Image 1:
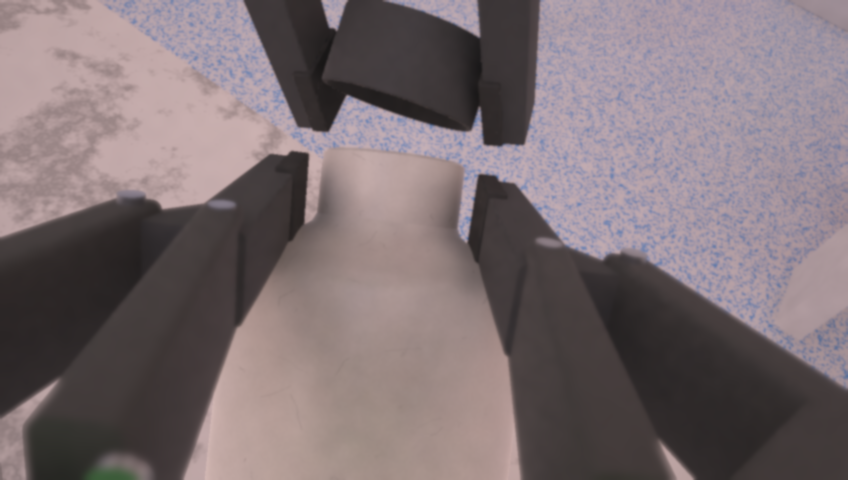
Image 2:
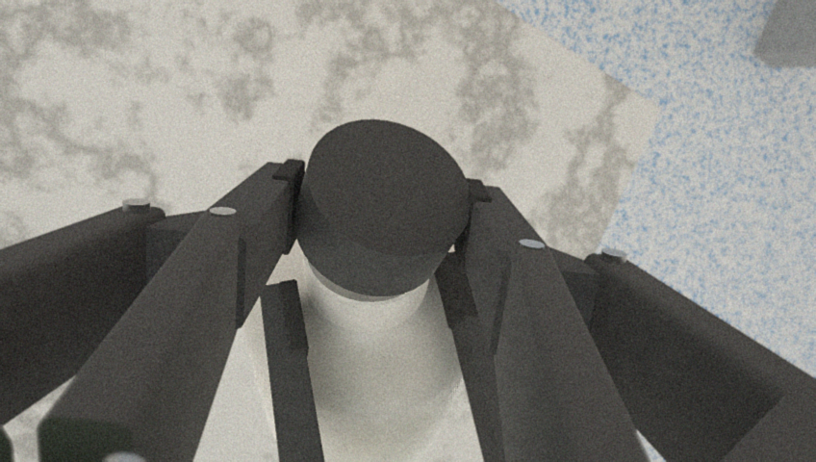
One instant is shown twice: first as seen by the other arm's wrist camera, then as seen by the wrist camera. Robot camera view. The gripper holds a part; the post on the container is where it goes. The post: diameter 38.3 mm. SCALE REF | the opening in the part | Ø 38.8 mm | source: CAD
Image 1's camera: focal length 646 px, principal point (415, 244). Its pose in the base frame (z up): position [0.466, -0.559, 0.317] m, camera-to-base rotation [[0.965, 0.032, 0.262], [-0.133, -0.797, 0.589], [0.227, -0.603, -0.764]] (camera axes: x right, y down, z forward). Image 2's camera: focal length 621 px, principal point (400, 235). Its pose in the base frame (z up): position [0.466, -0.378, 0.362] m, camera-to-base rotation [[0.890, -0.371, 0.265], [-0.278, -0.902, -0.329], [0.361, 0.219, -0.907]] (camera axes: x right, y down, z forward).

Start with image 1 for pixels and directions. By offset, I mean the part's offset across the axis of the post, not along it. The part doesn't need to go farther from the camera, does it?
Yes, it does.
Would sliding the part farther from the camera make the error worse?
No
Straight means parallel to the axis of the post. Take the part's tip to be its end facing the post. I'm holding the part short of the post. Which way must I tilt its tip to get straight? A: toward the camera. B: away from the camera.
A
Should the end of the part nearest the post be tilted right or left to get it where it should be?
right
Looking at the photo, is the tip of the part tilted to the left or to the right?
To the left.
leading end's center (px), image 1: (397, 106)
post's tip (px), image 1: (394, 158)
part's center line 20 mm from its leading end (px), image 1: (421, 32)
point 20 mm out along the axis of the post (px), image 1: (403, 83)
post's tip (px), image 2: (369, 245)
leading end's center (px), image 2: (370, 228)
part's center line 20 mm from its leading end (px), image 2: (391, 183)
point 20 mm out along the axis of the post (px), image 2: (373, 203)
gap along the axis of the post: 13 mm
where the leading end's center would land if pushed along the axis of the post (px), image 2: (368, 254)
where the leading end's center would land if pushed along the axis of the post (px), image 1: (391, 156)
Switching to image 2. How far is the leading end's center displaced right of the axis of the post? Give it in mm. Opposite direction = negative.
0
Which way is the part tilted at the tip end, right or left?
Left
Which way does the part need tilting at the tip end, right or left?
Right
